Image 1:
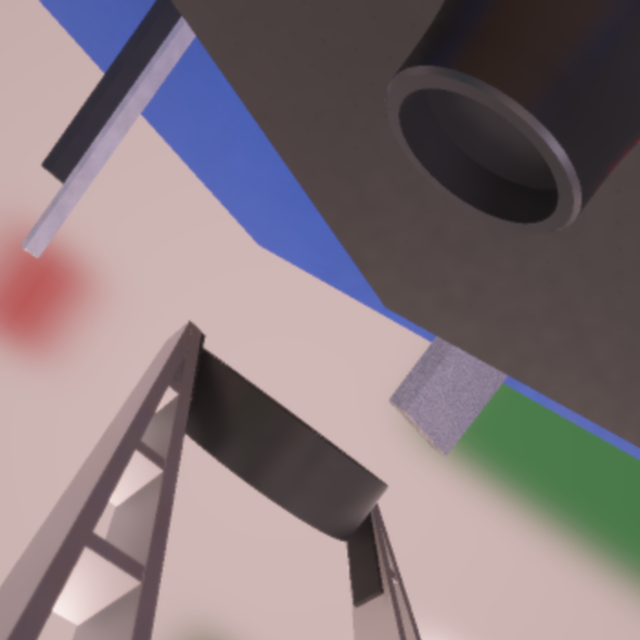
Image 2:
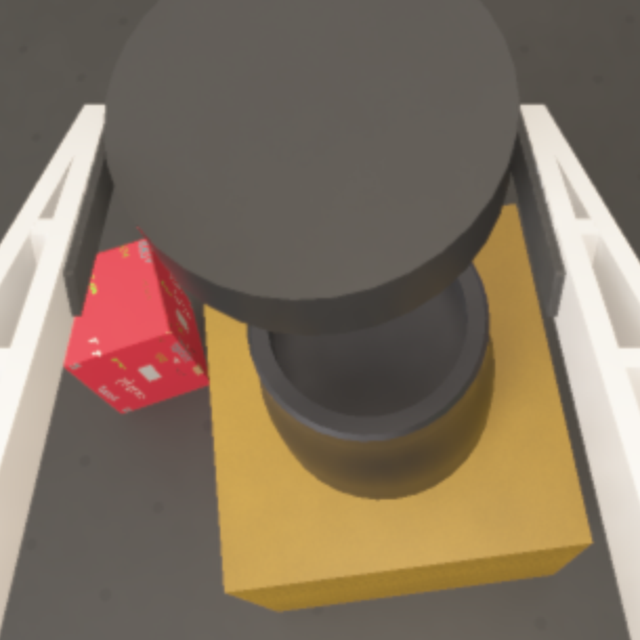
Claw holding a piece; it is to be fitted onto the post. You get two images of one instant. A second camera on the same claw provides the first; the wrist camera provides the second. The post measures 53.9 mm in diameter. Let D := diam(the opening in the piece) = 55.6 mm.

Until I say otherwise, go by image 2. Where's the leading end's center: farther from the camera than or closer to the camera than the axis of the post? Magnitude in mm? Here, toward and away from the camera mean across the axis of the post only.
4.2 mm farther
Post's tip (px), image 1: (474, 161)
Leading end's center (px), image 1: (292, 413)

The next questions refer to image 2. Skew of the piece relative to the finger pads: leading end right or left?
Right
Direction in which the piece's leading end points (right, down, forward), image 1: [0.60, -0.80, -0.05]
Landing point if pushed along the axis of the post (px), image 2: (353, 299)
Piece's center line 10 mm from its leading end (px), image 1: (268, 445)
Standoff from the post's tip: 73.7 mm
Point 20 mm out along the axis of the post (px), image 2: (360, 285)
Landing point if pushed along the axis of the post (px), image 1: (472, 171)
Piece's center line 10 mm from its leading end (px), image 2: (312, 122)
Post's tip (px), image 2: (366, 315)

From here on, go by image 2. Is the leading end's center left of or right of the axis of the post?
Left

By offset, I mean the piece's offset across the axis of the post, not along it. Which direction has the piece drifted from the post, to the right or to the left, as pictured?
It has drifted to the left.
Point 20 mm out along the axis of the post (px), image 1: (423, 230)
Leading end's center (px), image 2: (319, 151)
